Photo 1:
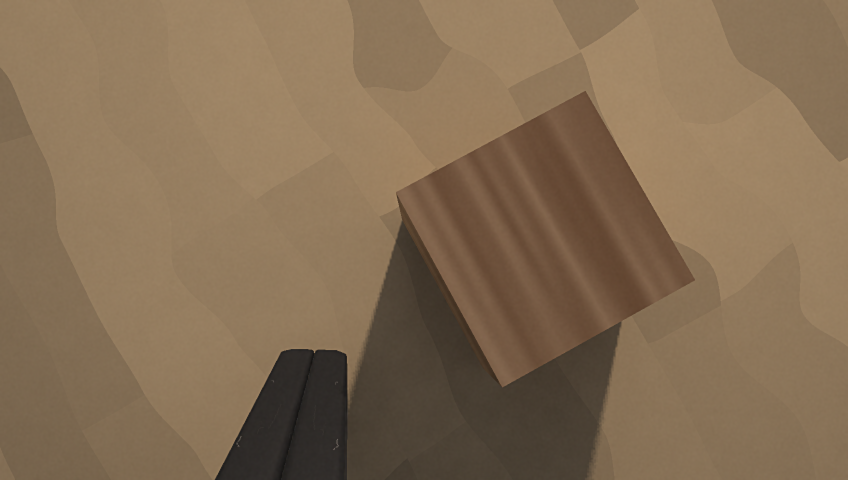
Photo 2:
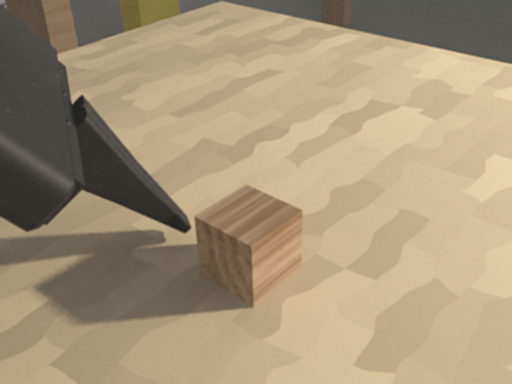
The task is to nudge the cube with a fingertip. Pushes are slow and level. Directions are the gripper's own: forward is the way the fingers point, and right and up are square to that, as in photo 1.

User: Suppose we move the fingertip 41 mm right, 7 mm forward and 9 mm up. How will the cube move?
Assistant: It slides, and turns counterclockwise by about 30° (seen from above).
